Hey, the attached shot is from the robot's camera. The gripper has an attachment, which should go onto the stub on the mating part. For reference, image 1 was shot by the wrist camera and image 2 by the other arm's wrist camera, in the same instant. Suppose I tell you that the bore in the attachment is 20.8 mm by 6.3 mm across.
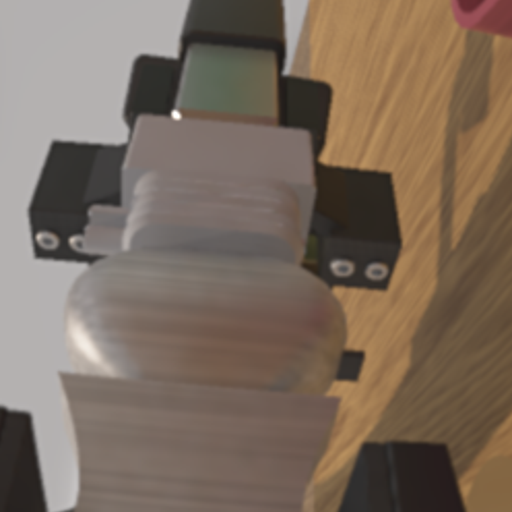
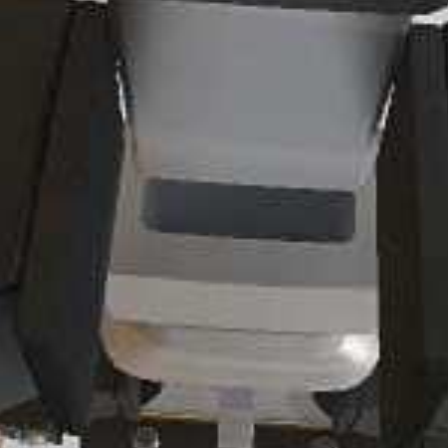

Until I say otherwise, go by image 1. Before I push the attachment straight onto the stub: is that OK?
Yes. It's lined up and straight, so slide it straight on.
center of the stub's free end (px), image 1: (224, 128)
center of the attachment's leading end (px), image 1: (220, 159)
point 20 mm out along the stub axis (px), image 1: (219, 185)
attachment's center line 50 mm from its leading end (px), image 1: (201, 364)
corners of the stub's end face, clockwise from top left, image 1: (179, 117), (271, 125), (269, 139), (178, 131)
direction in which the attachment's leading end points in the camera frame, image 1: [0.02, -0.64, 0.77]
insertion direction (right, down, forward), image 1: [0.02, -0.64, 0.77]
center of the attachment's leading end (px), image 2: (248, 209)
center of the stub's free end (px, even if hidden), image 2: (249, 162)
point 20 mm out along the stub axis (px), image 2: (245, 235)
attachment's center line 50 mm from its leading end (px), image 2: (241, 332)
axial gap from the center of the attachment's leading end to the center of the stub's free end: 11 mm
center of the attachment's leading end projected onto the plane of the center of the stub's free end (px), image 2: (251, 164)
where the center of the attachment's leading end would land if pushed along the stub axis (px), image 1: (223, 129)
